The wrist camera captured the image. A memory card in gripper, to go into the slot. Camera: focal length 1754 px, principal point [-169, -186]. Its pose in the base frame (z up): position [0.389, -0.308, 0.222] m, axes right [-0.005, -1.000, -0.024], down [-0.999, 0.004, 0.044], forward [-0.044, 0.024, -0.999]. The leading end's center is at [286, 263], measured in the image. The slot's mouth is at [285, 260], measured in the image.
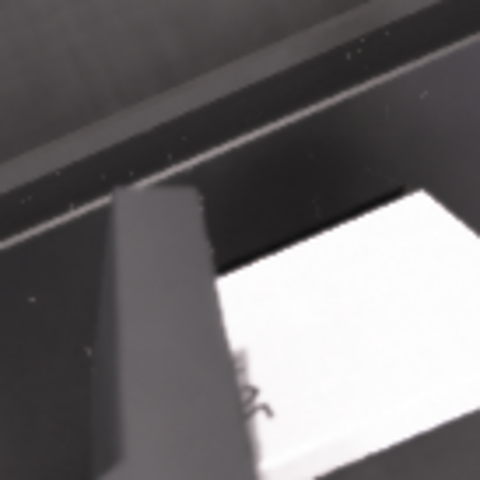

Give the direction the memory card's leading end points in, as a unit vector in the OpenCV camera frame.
[0.02, -0.04, 1.00]

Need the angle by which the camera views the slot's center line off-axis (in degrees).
20.9 degrees

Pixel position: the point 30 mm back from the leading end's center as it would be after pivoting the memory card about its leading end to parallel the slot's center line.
[399, 407]

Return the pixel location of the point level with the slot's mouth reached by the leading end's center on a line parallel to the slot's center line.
[240, 204]

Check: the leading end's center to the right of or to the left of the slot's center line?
left

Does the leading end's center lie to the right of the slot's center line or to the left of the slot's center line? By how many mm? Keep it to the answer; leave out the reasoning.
left, 4.1 mm

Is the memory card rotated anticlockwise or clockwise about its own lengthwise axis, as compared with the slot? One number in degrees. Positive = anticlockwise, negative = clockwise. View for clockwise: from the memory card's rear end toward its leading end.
0.0

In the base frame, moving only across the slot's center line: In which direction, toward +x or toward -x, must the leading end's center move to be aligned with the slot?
-x

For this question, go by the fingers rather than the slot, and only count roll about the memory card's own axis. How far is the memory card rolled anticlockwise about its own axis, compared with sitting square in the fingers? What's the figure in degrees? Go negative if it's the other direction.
+24.6

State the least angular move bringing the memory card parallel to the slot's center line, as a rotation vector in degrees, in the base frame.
[0, 0, 0]

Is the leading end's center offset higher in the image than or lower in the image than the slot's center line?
higher

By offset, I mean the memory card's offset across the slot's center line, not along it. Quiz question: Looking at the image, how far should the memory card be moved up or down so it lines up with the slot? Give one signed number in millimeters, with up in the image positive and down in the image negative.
-5.0 mm

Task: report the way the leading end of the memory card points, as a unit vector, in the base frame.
[0.00, 0.00, -1.00]
